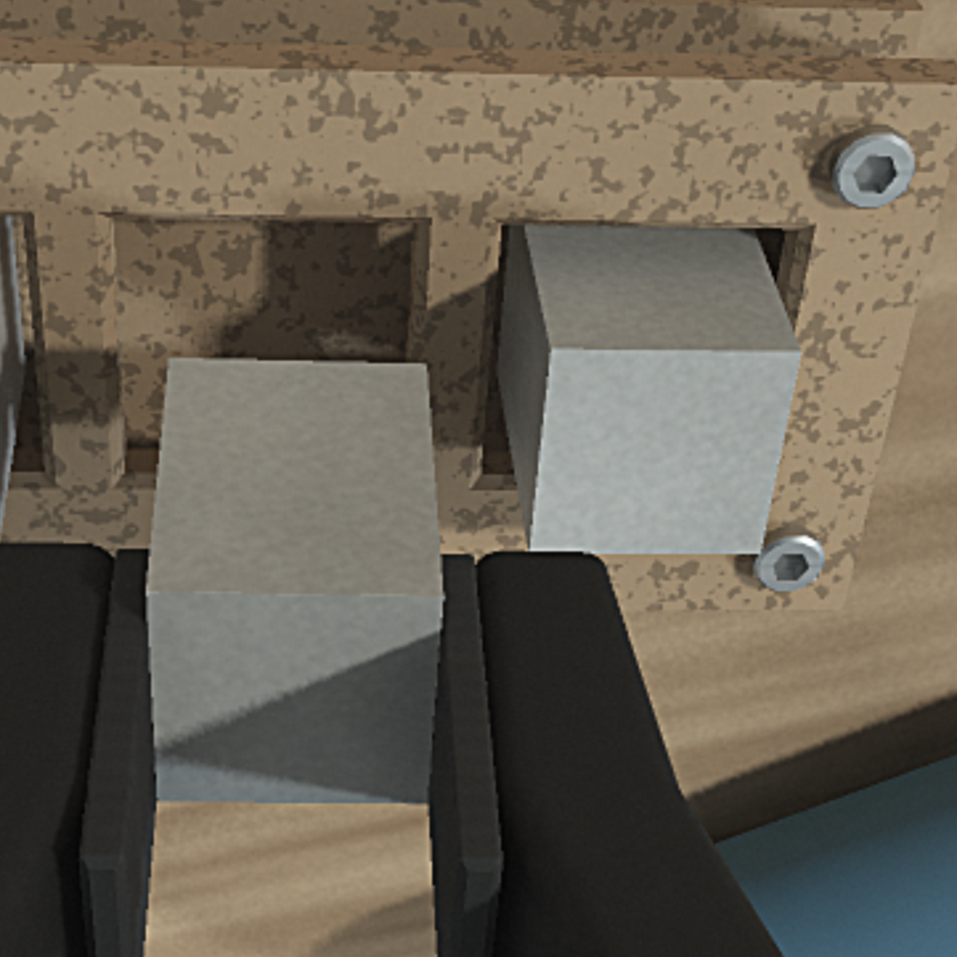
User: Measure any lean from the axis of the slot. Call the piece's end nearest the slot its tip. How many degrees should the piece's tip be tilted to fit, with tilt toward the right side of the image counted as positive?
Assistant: -2°

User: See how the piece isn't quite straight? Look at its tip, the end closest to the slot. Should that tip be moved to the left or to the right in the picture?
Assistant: Left

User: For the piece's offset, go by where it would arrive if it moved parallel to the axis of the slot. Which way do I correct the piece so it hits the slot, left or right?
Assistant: left

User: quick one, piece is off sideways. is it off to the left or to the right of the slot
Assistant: to the right

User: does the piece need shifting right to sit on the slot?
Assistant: no

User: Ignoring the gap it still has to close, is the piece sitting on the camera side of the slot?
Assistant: No

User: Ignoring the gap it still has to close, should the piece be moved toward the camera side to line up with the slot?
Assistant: Yes
